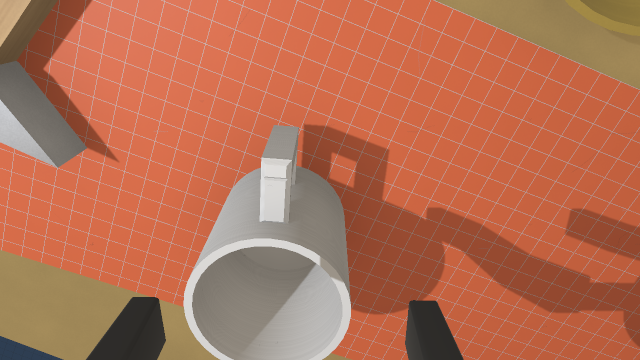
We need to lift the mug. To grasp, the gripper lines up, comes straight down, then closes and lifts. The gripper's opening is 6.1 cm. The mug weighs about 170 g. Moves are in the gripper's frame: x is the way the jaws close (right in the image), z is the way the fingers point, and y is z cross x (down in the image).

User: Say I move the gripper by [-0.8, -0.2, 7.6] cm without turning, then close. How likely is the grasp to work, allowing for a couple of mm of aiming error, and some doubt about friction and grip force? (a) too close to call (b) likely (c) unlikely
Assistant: a
